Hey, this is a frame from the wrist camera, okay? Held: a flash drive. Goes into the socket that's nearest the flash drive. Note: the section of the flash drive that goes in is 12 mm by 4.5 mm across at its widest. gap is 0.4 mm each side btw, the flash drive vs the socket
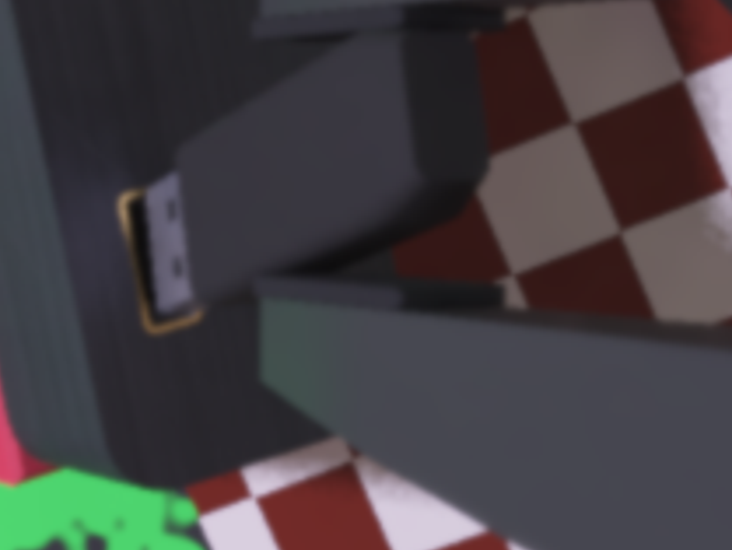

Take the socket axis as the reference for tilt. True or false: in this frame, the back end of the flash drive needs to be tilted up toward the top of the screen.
False
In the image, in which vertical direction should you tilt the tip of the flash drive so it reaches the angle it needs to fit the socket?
Up
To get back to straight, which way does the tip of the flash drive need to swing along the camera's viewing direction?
Toward the camera
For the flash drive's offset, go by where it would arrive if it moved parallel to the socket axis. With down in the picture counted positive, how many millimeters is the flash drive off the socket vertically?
-0.8 mm
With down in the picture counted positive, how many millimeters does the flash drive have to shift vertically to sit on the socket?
0.8 mm
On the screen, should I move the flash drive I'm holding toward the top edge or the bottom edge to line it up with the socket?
bottom
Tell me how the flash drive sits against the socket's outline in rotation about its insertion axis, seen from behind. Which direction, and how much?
Clockwise, 13 degrees
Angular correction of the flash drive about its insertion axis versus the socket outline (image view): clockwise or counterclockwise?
counterclockwise
